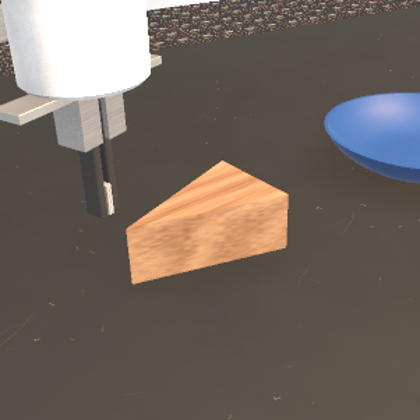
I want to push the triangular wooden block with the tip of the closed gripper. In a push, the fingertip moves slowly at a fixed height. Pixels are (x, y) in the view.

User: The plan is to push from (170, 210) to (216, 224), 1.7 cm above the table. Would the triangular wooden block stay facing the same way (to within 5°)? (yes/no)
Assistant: yes

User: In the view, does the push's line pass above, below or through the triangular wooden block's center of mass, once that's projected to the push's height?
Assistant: Through it

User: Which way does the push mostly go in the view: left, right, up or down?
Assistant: right
